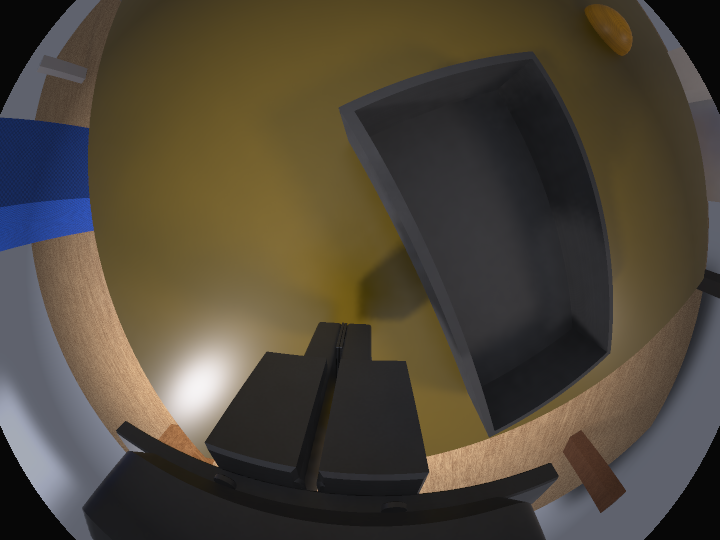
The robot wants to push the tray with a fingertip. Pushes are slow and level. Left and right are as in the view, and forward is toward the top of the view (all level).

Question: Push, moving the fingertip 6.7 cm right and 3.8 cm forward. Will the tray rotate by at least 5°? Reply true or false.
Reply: false
